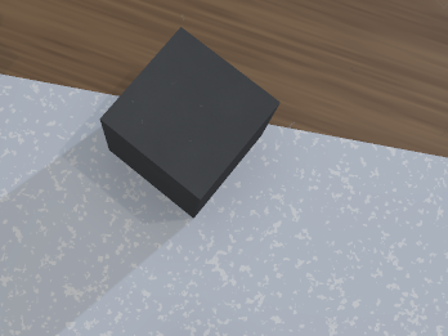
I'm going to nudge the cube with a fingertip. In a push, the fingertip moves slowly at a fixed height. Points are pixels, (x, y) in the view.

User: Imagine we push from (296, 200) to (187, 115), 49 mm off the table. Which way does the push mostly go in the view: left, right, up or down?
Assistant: left

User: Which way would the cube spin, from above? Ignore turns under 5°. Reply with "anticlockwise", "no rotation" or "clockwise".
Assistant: no rotation
